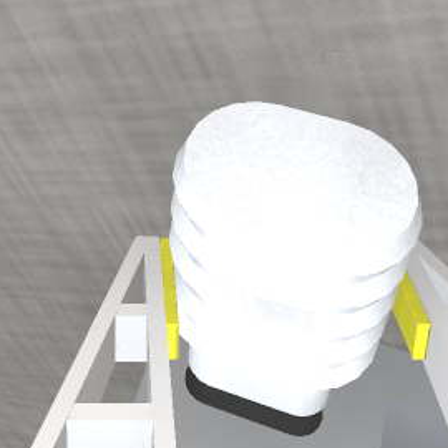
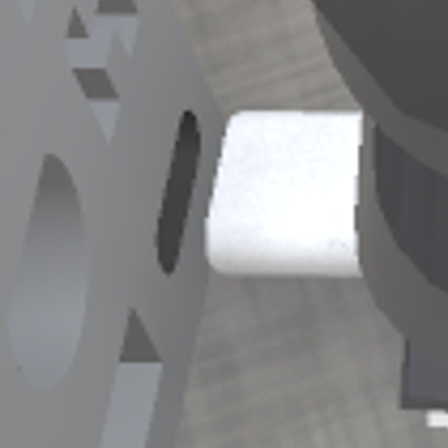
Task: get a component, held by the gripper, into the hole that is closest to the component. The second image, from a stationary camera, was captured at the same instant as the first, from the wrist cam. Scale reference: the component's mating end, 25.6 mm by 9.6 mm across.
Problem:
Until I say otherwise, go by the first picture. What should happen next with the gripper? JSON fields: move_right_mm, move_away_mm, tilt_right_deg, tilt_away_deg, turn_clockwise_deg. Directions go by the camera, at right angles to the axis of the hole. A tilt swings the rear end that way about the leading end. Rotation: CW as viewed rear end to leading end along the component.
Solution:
{"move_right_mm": 0.0, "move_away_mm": 0.1, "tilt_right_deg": 0, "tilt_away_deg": 0, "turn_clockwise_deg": 0}
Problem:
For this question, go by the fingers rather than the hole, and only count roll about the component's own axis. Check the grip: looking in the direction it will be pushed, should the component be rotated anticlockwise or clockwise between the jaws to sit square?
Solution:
It should be rotated anticlockwise between the jaws.
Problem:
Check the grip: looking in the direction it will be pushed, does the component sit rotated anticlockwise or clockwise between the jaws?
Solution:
It sits rotated clockwise between the jaws.
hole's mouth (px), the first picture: [252, 393]
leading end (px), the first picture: [256, 376]
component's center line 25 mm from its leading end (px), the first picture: [271, 302]
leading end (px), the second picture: [225, 192]
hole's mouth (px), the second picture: [178, 191]
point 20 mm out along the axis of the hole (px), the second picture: [318, 194]
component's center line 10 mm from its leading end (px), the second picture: [295, 193]
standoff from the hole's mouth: 6.8 mm
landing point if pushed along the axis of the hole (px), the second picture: [178, 191]
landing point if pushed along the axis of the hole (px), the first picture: [252, 394]
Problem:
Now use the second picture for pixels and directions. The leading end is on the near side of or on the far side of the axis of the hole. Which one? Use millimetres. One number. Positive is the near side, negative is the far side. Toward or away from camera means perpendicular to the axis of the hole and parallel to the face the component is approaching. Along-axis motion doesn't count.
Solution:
+0.1
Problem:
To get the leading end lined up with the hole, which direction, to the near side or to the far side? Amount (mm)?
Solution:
far side, 0.1 mm
